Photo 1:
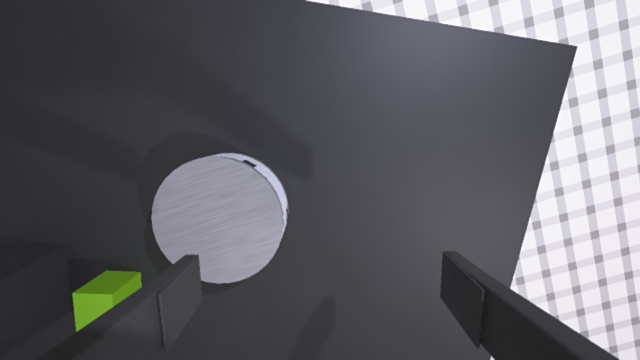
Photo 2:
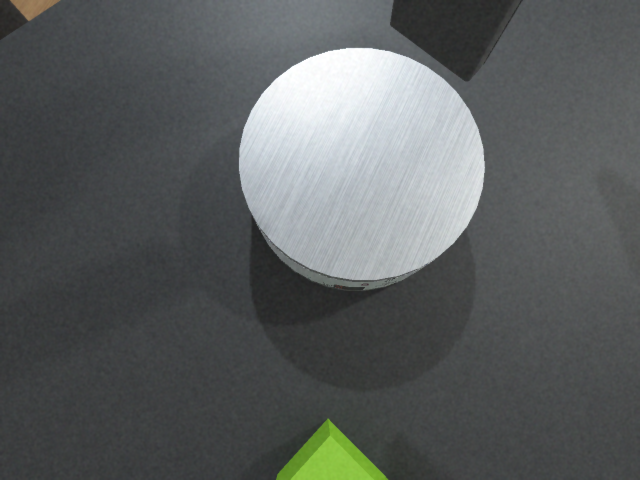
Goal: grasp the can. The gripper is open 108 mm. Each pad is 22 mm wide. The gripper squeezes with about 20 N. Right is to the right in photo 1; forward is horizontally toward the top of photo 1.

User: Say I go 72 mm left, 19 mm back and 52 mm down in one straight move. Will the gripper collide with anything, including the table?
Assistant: No.
